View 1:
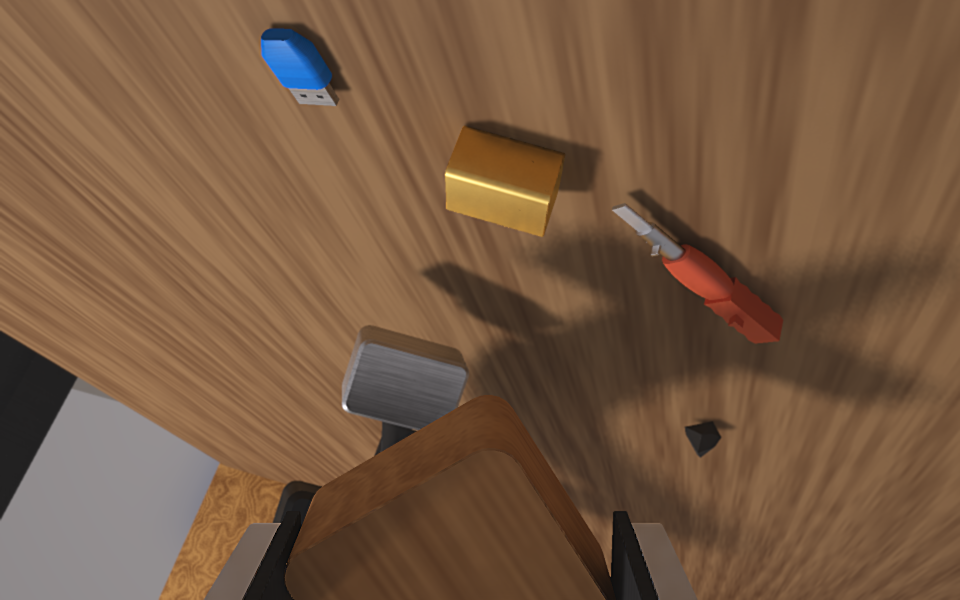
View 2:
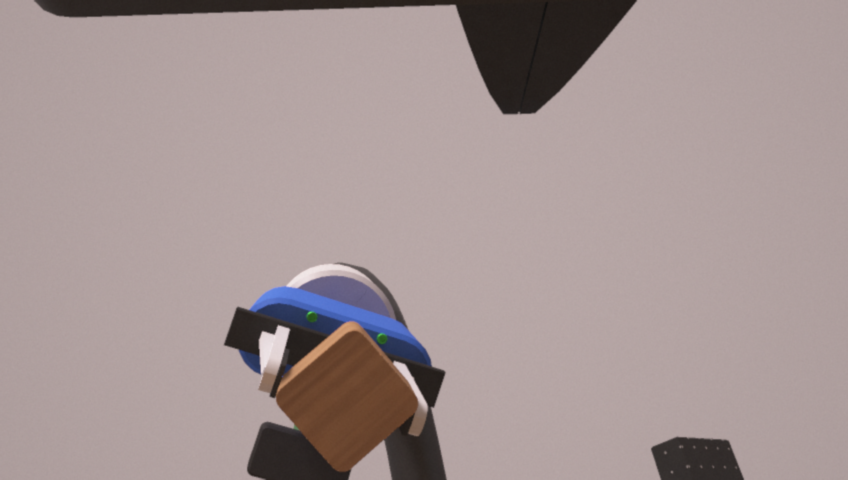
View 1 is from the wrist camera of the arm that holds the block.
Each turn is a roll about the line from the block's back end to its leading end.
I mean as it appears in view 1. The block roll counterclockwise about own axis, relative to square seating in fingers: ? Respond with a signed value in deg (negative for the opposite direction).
31
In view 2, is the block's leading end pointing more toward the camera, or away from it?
Toward
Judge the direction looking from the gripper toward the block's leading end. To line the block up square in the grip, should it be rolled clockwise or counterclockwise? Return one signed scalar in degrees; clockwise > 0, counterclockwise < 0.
31
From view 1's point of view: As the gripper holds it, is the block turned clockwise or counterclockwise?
Counterclockwise
